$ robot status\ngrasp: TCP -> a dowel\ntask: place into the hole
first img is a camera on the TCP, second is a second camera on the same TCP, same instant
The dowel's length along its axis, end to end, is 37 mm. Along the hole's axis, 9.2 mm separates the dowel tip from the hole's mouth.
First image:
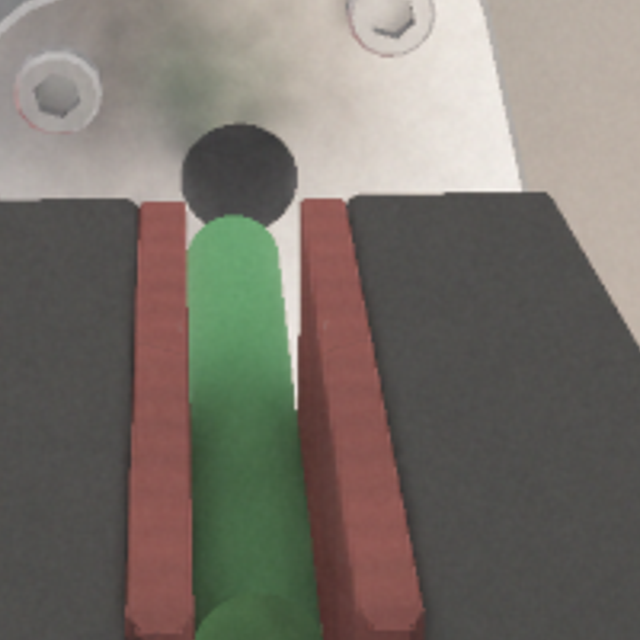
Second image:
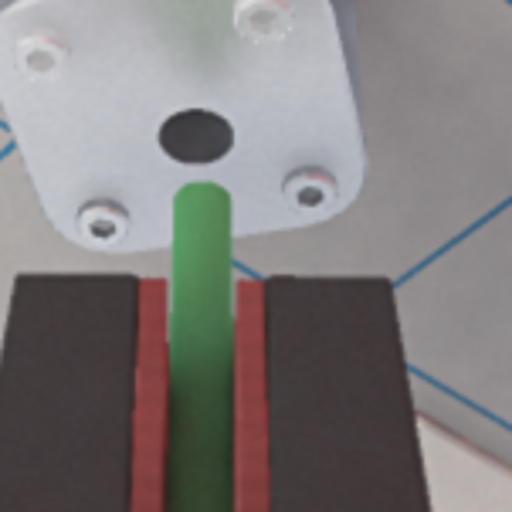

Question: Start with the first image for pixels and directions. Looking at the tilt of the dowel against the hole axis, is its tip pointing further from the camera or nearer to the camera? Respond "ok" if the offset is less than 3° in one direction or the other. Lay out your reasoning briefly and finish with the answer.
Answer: If it were straight, the dowel would be seen about 23° from end-on
It's seen about 24° from end-on
Its rear end leans 24 - 23 = 1° further from the camera, so its tip points nearer to the camera
=> ok

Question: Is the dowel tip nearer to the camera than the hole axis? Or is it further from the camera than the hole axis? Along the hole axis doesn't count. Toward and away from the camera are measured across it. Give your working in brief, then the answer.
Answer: The first image: tip at (233, 258), hole at (239, 179)
The second image: tip at (202, 202), hole at (196, 137)
Let g be the gap along the axis, d the offset away from the first image's camera, and s the offset to the right in the first image
s ≈ -0.6 mm
In the first image it looks 4.2 mm out along the axis: 0.36 g + 0.93 d + 0.01 s = 4.2
In the second image it looks 5.5 mm out along the axis: 0.68 g - 0.73 d + 0.05 s = 5.5
Solving: g = 9.2 mm, d = 1.0 mm
=> further

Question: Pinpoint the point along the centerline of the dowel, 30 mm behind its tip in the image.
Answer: (251, 552)

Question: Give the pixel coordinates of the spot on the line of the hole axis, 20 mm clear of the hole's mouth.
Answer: (250, 325)

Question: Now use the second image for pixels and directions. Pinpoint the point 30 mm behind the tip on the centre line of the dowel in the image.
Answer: (200, 488)

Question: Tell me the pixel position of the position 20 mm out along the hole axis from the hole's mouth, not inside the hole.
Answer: (194, 305)

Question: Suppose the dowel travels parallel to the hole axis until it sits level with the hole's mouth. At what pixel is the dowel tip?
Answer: (203, 128)

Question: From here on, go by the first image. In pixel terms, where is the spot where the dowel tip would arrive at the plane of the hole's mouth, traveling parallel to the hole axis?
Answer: (229, 196)

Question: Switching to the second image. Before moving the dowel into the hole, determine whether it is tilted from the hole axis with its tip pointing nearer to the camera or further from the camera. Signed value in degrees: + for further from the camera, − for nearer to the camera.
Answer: 1
